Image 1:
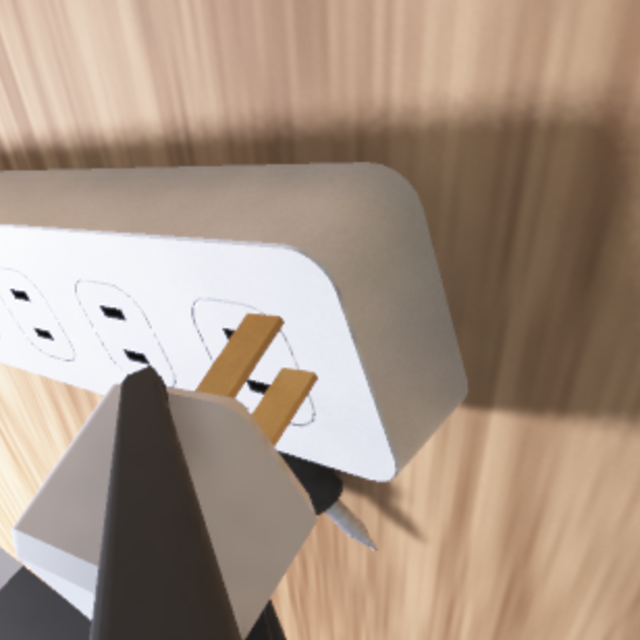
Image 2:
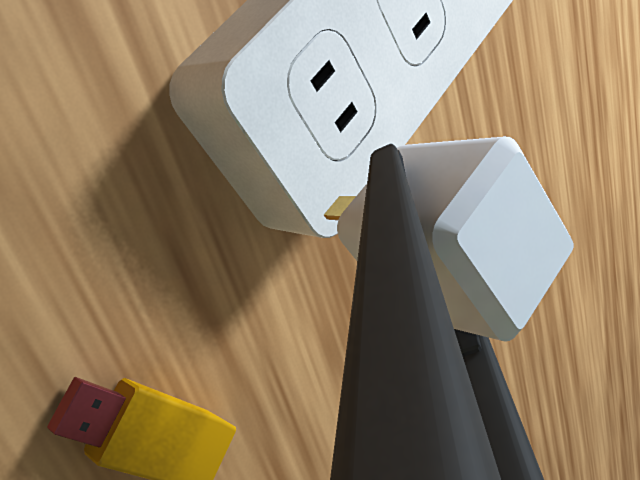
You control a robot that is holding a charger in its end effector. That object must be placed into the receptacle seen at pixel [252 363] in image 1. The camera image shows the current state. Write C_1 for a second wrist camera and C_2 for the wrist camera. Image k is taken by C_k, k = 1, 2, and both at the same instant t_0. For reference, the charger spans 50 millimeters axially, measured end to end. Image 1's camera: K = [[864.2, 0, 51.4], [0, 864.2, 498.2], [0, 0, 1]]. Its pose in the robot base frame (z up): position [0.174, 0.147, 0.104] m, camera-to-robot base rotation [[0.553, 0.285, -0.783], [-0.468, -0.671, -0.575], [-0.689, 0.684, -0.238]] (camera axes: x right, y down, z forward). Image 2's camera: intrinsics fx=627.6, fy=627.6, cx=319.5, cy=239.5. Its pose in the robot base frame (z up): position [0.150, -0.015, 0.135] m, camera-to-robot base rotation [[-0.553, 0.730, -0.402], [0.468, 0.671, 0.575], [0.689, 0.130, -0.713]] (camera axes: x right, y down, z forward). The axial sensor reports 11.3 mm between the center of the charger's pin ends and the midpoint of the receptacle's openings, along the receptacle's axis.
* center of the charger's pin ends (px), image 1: [284, 344]
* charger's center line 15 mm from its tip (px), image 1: [233, 422]
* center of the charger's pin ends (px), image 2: [347, 226]
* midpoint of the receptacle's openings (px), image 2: [334, 96]
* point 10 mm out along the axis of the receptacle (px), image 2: [364, 95]
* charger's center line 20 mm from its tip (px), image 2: [404, 231]
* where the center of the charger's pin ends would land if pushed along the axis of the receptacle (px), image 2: [314, 221]
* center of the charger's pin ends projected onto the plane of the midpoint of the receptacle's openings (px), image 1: [330, 297]
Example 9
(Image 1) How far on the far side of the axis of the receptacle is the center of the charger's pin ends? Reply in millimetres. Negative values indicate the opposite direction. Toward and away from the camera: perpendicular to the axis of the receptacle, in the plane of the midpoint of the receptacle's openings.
-31.2
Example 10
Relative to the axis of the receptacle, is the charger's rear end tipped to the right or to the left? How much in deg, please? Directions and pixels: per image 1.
10° right
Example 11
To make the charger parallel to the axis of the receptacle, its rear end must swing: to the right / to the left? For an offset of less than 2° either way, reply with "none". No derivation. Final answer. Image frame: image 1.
left
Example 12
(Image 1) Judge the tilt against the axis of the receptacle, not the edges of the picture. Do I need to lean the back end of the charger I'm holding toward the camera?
Yes.
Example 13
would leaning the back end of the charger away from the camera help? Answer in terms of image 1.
no
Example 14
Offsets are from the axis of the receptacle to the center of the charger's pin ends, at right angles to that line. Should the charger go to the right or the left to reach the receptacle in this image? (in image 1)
The left
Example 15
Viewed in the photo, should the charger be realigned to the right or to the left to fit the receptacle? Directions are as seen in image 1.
Left
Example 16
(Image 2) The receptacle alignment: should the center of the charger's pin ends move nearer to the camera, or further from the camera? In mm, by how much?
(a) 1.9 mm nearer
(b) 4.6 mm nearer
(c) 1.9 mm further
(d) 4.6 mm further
d
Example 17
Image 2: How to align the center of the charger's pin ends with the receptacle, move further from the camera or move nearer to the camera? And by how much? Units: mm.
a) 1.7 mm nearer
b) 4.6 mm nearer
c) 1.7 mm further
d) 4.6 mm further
d
